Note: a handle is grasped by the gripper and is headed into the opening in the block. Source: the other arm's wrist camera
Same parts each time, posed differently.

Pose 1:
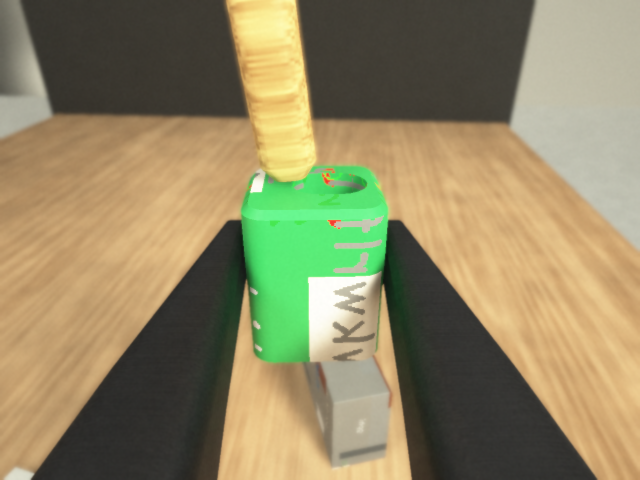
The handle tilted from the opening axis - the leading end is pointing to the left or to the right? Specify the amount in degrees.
7° right
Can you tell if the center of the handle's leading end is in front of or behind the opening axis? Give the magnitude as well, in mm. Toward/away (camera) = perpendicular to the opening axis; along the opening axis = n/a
0.4 mm behind
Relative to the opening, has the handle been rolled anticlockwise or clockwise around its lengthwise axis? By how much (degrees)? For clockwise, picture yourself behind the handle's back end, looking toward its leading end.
4° clockwise

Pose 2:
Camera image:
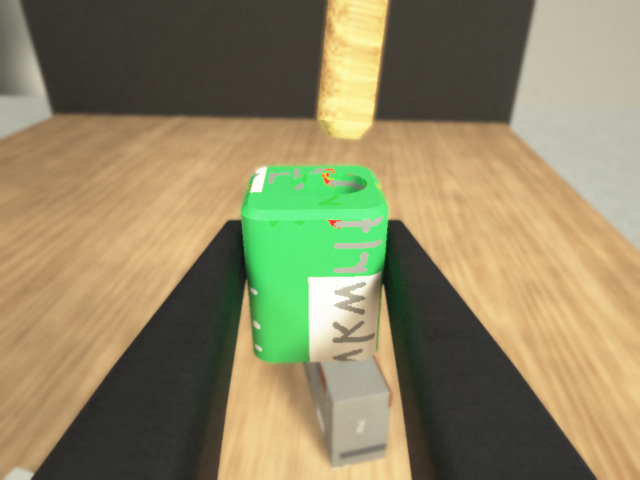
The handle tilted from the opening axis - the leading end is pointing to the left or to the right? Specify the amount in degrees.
5° left
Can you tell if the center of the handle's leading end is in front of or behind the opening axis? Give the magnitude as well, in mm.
4.6 mm behind
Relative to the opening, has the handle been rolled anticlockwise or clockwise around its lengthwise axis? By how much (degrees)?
22° anticlockwise

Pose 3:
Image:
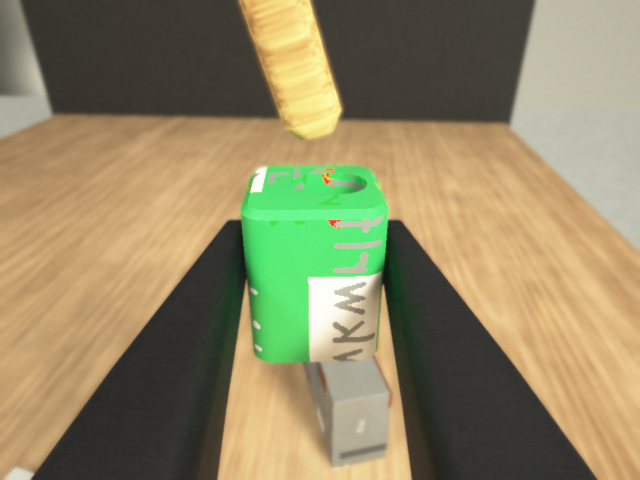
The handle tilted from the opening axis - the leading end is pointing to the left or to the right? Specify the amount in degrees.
18° right
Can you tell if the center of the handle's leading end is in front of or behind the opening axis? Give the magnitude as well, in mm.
0.2 mm in front
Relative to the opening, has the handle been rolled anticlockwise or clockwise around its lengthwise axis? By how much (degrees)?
2° clockwise

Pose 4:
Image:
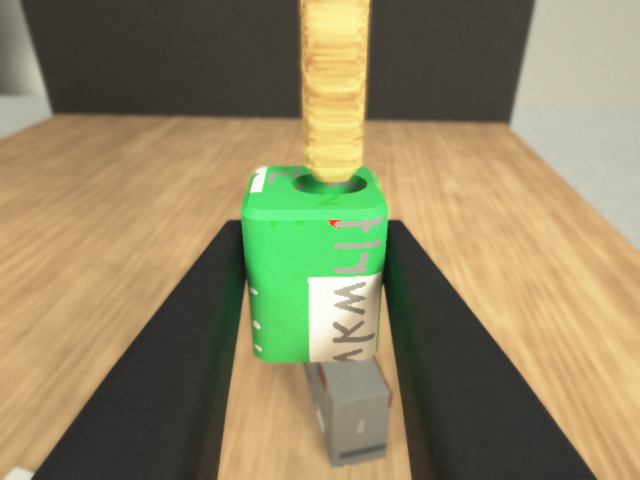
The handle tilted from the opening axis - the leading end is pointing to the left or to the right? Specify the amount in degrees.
0°
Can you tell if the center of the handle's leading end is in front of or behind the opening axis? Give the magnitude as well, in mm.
2.4 mm in front
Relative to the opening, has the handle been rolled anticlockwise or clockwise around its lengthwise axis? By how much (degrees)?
1° clockwise

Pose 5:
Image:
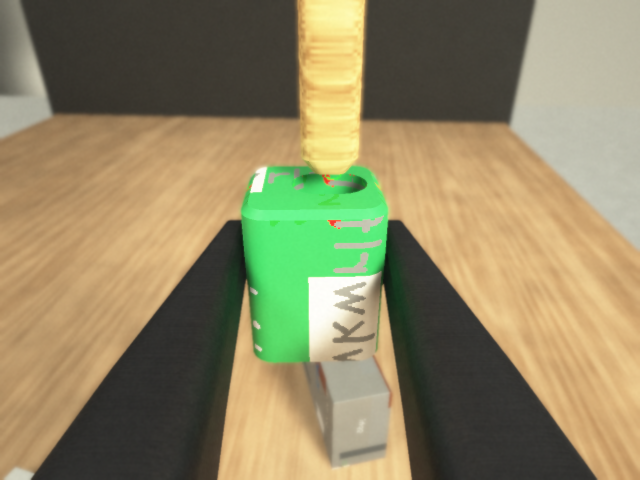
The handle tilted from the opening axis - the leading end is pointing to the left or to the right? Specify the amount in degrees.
0°
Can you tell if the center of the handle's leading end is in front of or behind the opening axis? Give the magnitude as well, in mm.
0.0 mm
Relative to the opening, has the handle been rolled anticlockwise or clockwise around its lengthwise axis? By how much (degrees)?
0°

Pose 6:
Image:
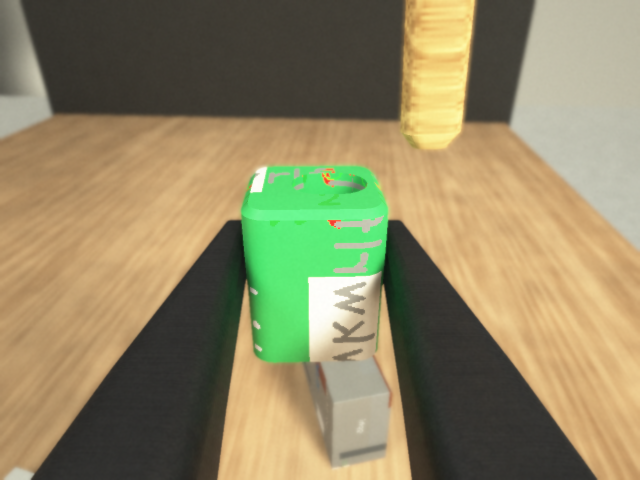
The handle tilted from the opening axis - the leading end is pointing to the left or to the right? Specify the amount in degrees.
2° right
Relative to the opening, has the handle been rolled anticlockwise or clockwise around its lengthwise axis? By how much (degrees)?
2° clockwise

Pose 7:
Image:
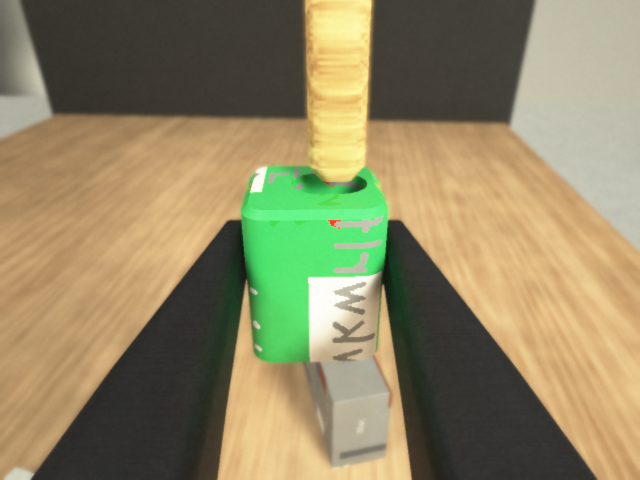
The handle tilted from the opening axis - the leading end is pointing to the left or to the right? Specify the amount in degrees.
0°
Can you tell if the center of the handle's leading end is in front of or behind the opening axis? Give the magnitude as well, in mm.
1.4 mm behind
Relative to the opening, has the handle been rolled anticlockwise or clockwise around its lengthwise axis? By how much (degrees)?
0°
